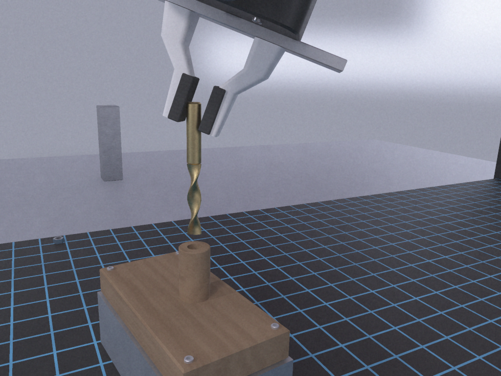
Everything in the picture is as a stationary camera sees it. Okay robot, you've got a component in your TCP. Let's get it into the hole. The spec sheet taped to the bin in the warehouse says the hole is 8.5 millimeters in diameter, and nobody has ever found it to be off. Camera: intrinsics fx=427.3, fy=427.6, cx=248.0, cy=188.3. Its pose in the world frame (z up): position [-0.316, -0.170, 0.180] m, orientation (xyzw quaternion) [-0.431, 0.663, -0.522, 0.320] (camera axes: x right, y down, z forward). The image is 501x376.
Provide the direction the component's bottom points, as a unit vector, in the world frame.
[0.00, 0.00, -1.00]
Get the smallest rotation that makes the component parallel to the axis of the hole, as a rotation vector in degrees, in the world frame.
[0, 0, 0]
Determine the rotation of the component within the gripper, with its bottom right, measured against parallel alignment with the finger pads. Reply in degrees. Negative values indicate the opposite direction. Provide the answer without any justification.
20
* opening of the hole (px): (194, 246)
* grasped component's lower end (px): (194, 233)
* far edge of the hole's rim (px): (194, 243)
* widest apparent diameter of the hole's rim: 15 px
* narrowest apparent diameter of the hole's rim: 6 px
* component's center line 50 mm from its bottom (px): (194, 145)
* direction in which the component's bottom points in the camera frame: [-0.03, 0.97, 0.25]
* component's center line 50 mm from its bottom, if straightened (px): (193, 145)
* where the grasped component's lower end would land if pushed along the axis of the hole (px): (194, 246)
